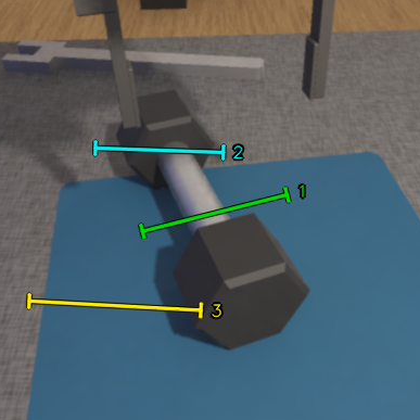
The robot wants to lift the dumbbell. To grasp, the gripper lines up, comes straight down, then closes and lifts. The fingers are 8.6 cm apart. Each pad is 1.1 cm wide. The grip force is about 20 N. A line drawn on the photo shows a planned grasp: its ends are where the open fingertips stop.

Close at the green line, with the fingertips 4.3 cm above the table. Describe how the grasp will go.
The fingers miss it, and close on air.
